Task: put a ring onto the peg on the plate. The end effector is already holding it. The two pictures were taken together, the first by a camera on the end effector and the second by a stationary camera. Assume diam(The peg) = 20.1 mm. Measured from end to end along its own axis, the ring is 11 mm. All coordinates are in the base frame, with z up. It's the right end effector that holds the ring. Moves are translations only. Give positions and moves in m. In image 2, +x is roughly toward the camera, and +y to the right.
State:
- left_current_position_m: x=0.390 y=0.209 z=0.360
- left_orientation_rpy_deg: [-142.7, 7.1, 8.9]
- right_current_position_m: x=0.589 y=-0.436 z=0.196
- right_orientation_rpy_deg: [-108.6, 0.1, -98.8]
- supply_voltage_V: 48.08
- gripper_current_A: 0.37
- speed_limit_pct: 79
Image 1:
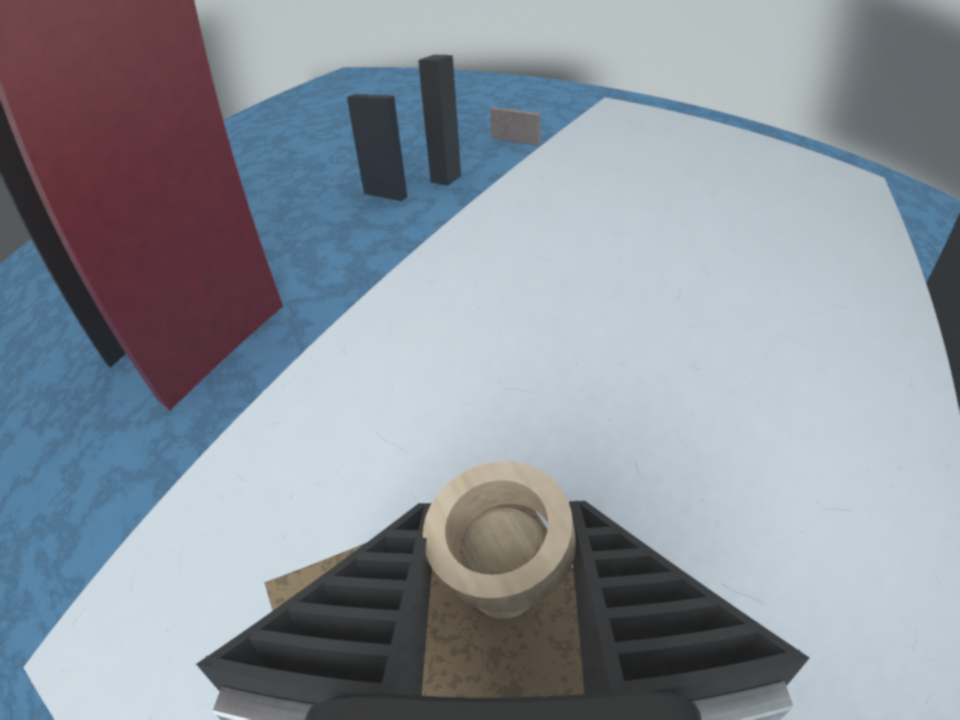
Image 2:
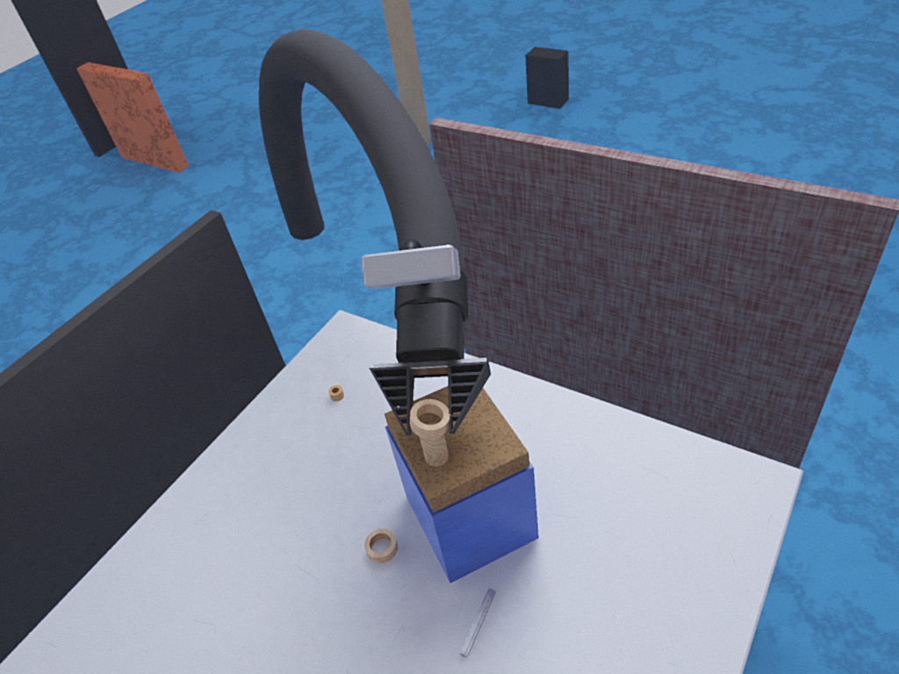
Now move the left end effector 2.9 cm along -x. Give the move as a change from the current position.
x=-0.029 y=0.000 z=0.000
